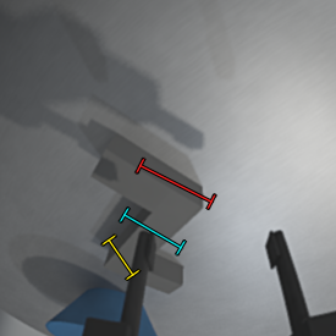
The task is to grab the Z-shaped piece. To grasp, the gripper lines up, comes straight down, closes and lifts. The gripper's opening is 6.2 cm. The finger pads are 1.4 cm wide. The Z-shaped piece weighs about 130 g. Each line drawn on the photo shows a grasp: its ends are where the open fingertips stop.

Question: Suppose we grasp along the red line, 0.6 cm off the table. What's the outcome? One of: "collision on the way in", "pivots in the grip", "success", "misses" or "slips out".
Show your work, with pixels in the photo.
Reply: Open fingertips: (140, 165) and (211, 201)
Way in: a finger hits the Z-shaped piece at (129, 185).
Answer: collision on the way in
